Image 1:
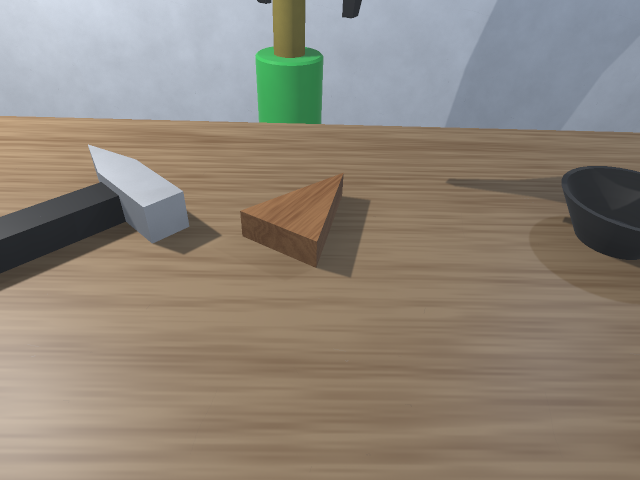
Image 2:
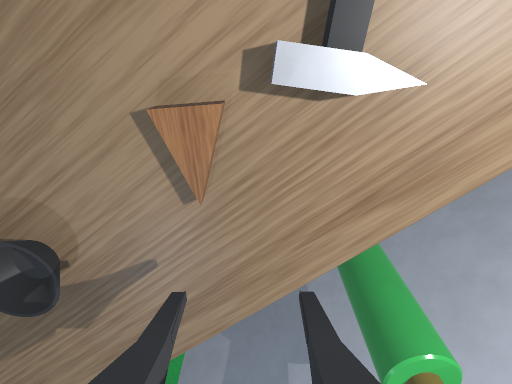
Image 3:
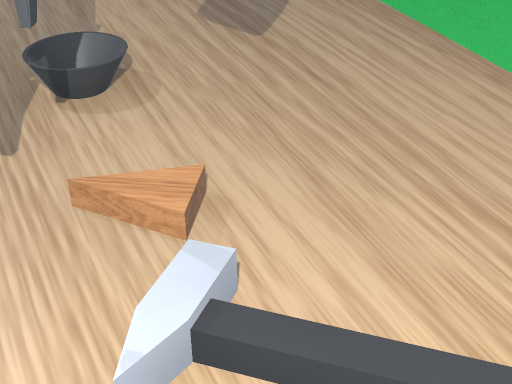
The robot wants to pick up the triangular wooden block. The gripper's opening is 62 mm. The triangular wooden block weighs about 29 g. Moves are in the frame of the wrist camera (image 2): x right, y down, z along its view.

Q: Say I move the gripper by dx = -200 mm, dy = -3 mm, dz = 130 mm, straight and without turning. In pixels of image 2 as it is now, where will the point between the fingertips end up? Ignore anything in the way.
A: (44, 247)

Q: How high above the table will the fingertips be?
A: 4 mm

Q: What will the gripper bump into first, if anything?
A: The bowl

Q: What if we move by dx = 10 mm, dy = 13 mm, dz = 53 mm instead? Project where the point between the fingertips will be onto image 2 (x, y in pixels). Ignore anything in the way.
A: (259, 287)

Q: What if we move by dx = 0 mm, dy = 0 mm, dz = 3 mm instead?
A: (242, 293)

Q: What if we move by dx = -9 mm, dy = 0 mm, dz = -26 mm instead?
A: (221, 313)

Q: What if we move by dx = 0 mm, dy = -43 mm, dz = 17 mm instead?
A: (243, 215)

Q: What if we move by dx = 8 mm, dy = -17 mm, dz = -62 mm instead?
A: (258, 307)

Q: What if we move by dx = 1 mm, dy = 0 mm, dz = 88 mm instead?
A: (248, 259)

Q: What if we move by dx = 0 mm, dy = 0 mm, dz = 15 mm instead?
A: (243, 286)

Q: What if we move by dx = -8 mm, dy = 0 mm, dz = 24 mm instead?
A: (231, 281)
